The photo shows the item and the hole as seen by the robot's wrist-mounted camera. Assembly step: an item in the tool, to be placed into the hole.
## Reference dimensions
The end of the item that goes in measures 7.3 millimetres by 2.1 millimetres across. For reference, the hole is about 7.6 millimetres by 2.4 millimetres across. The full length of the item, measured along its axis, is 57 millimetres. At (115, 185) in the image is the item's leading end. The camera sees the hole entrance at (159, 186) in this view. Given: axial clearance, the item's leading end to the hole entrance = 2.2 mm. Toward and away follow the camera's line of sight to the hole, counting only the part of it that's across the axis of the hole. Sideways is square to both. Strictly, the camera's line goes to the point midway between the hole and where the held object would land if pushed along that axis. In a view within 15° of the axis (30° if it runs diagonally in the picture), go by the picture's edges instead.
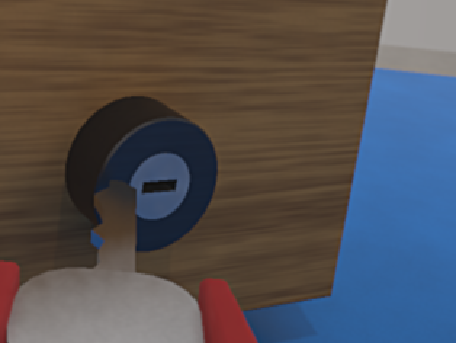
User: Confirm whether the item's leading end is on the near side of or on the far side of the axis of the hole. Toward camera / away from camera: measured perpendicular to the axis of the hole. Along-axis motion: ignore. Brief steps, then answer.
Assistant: Leading end at (115, 185), hole at (159, 186)
Gap along the axis ≈ 2.2 mm
Pushed straight in, it lands at (110, 180)
Its miss has a component of 42.4 px to the near side
Scale that way ≈ 4.28 px/mm
Offset = 42.4 / 4.28 = 9.9 mm
So: Near side
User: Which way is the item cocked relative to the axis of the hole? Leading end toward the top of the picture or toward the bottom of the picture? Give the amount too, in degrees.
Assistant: Up, 20 degrees
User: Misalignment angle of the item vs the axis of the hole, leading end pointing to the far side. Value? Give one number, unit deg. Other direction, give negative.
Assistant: 24
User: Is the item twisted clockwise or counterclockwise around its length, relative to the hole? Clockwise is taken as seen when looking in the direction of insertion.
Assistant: Counterclockwise
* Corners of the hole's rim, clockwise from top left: (142, 181), (177, 178), (175, 190), (141, 193)
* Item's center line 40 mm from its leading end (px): (106, 311)
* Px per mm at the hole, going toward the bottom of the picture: 5.4
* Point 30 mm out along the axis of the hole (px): (257, 262)
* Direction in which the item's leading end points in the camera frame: [0.05, -0.22, 0.97]
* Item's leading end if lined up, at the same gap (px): (165, 191)
